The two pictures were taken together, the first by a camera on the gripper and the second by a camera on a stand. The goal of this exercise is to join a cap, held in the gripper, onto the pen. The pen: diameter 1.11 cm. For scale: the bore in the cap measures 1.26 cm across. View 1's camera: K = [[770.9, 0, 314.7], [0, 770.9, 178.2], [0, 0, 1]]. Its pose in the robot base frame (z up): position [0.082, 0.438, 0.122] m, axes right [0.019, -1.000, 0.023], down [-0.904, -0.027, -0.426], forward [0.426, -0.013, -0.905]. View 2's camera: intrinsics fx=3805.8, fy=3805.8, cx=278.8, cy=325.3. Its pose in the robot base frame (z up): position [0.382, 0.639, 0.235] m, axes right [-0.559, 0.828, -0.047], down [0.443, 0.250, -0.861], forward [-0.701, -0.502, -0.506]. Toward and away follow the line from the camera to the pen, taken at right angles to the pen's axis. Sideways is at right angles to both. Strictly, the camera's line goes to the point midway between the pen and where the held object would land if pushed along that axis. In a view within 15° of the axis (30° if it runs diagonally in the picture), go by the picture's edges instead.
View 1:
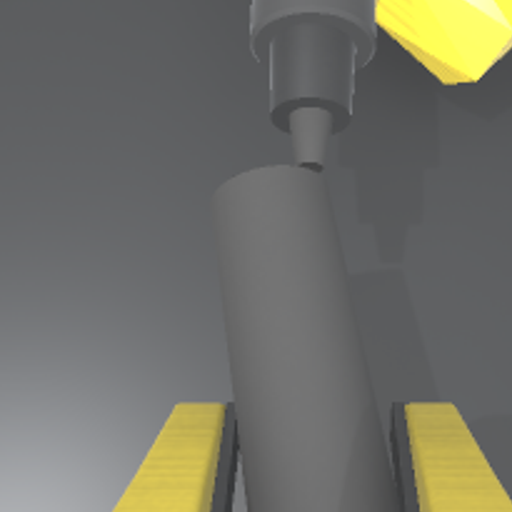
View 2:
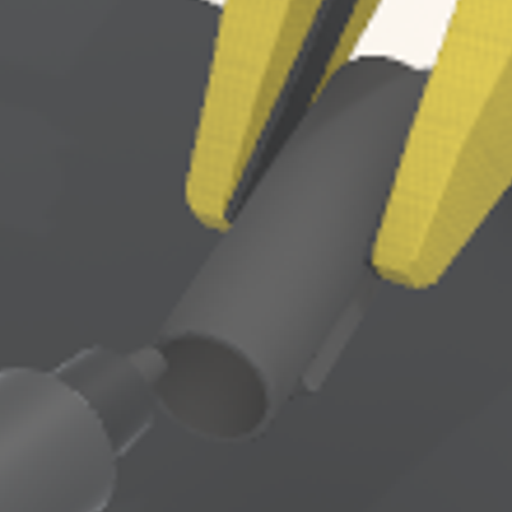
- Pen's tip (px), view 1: [309, 168]
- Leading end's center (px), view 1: [269, 197]
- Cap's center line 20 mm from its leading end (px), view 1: [296, 352]
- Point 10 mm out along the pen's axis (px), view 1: [307, 246]
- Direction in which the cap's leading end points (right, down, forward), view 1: [-0.18, -0.83, 0.53]
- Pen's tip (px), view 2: [153, 361]
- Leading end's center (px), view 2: [209, 387]
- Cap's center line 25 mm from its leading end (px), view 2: [301, 244]
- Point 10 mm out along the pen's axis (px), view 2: [210, 317]
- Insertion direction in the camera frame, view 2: [-0.56, 0.44, -0.70]
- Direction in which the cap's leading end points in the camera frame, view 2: [-0.38, 0.59, -0.71]
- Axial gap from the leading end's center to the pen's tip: 3 mm
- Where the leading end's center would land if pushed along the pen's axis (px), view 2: [193, 399]
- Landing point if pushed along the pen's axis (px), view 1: [270, 177]
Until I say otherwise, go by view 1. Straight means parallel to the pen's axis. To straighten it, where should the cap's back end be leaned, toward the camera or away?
It should be leaned away from the camera.
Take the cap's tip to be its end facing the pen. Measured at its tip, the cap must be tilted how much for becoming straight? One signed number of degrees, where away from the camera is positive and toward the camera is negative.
-8.1°
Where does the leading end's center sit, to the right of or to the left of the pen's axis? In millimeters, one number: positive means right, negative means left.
-5
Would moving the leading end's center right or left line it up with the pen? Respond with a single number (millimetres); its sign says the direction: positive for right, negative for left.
5
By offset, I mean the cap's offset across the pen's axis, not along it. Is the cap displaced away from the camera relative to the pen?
Yes
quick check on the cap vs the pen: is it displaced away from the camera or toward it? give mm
away from the camera, 3 mm
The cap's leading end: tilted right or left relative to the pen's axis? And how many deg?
10.9 degrees left
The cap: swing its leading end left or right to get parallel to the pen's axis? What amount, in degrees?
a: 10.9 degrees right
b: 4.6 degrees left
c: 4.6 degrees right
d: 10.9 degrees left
a
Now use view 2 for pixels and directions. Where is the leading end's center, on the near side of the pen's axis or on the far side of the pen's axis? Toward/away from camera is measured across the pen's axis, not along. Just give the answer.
Near side
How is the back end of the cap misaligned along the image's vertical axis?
Tilted up
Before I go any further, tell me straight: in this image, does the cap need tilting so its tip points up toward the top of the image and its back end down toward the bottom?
Yes
